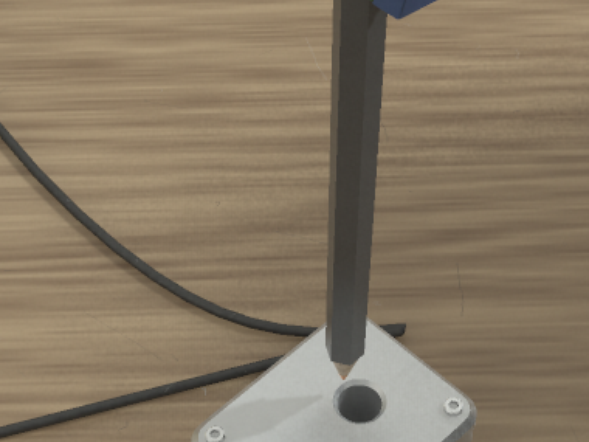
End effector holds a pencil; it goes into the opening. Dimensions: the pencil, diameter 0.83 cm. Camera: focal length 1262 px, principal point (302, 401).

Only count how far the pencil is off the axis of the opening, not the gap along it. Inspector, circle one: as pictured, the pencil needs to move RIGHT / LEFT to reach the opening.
Right
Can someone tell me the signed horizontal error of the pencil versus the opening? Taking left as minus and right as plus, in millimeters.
-3.8 mm
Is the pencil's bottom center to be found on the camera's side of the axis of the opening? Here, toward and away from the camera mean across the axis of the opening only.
No
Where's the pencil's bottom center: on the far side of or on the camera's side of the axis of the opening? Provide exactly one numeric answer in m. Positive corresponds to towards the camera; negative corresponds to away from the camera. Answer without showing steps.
-0.0028
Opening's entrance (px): (359, 401)
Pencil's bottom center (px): (343, 378)
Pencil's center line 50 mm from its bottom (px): (350, 226)
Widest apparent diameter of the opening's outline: 45 px
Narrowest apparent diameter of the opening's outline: 37 px
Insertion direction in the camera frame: [0.00, 0.54, 0.84]
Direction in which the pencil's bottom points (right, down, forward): [0.00, 0.54, 0.84]
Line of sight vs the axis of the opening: 33°
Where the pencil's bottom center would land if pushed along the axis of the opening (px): (343, 389)
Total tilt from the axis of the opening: 0°
